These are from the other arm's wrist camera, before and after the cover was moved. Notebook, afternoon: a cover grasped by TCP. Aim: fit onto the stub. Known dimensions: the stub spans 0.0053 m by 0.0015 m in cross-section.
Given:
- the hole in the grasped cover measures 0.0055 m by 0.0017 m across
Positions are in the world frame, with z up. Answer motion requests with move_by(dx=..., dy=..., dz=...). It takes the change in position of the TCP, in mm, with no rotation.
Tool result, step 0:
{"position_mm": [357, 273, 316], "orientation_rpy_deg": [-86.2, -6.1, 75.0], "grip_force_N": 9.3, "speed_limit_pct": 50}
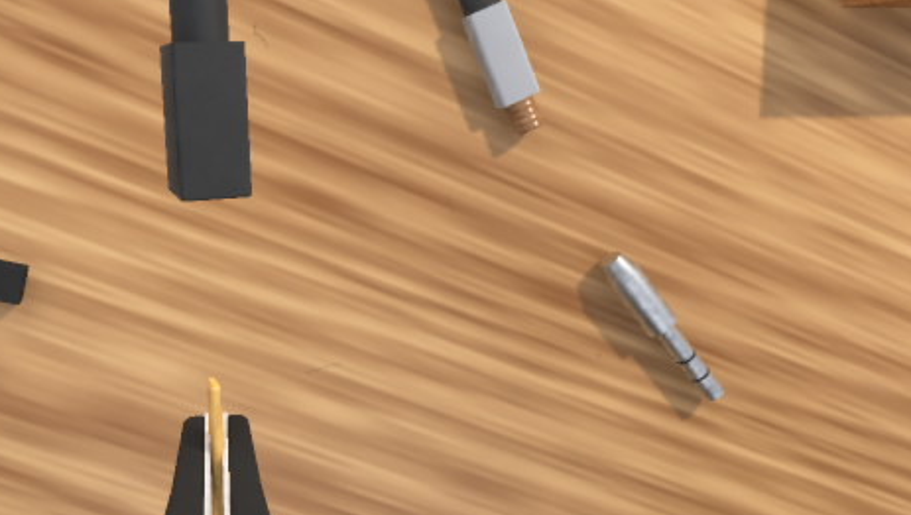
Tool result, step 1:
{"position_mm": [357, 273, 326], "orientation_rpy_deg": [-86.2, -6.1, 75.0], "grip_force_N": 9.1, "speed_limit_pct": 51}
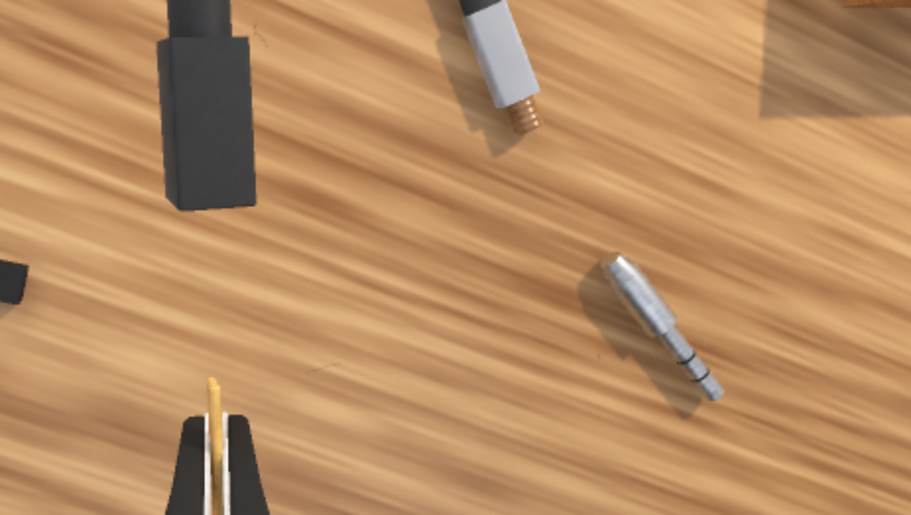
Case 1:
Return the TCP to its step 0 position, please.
move_by(dx=0, dy=0, dz=-10)
